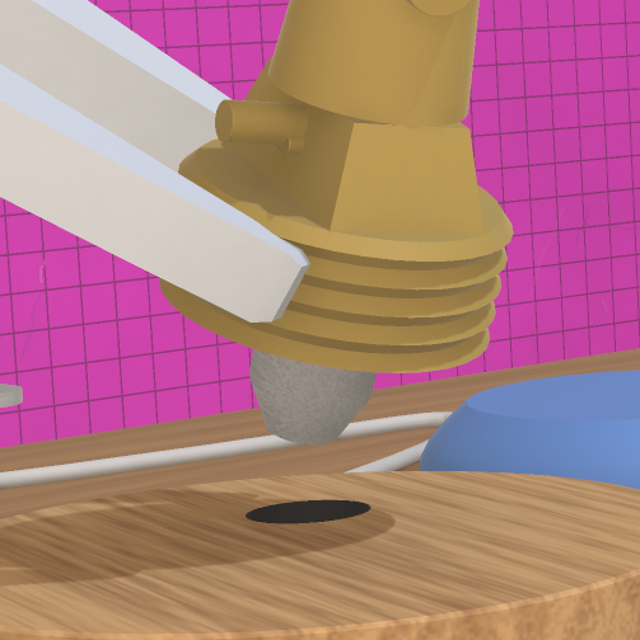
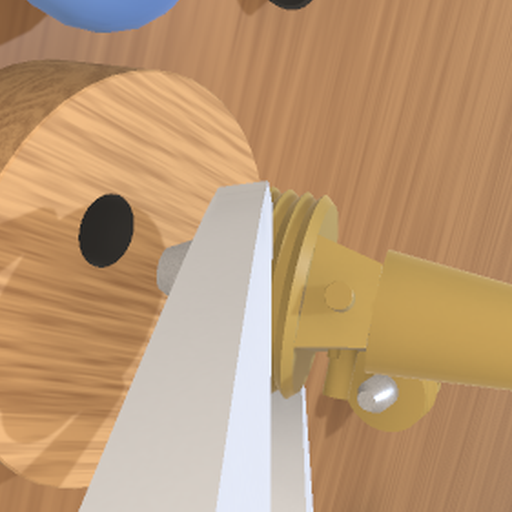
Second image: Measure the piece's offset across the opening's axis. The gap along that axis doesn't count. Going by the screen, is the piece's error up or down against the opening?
The error is down on the screen.
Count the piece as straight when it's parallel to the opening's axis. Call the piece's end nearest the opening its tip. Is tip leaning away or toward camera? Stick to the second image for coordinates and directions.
toward
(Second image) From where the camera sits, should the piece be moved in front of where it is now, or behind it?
in front
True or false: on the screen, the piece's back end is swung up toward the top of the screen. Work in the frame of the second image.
True
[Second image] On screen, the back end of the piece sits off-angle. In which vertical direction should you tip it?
Down
